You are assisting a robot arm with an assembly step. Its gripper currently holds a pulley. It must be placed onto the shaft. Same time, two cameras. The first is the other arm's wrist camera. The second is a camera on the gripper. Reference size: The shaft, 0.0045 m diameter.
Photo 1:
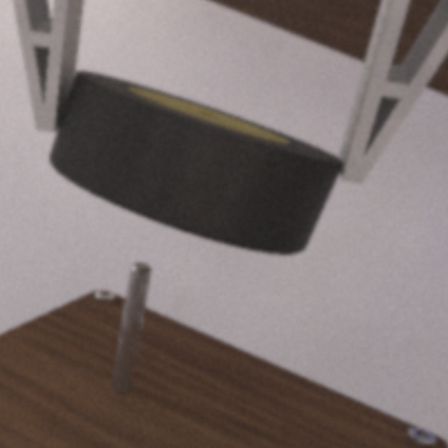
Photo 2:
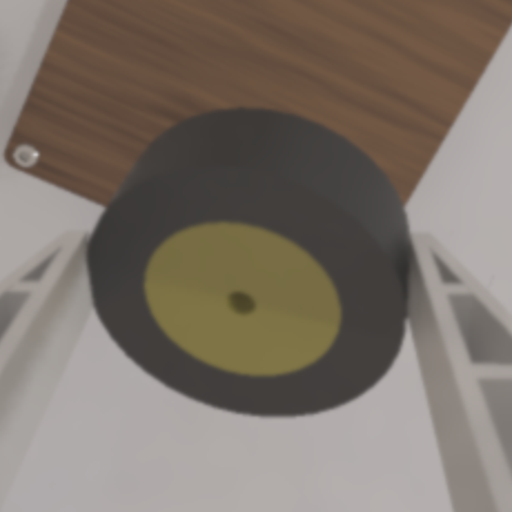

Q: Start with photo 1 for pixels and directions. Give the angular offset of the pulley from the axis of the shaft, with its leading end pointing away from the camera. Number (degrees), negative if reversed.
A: -10

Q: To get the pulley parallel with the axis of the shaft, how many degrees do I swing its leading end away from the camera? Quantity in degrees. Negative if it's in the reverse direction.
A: 10

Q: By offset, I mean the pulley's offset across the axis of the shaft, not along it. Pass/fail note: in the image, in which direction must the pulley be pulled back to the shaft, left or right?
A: Left

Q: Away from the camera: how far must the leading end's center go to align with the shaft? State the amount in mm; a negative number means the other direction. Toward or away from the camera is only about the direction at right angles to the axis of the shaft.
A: -1.3

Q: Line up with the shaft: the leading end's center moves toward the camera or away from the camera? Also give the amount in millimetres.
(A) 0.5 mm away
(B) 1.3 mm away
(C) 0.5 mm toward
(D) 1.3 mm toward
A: D

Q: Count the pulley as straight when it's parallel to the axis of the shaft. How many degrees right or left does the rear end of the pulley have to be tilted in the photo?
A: 11° left.

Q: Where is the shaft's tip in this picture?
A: (141, 265)

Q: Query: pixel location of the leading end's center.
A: (174, 202)

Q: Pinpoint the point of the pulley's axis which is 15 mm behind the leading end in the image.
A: (202, 131)

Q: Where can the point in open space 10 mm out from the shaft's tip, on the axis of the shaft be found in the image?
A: (148, 221)

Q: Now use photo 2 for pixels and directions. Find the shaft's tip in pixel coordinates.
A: (288, 188)

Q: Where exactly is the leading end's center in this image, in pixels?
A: (264, 231)

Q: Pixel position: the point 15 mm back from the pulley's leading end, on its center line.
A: (245, 288)

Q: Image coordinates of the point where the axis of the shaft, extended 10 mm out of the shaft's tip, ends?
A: (288, 212)

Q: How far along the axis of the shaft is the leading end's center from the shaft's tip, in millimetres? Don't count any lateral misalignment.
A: 14.4 mm

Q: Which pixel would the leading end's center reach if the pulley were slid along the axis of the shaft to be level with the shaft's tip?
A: (267, 196)

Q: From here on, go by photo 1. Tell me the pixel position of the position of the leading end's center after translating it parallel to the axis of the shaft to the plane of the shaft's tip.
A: (163, 266)
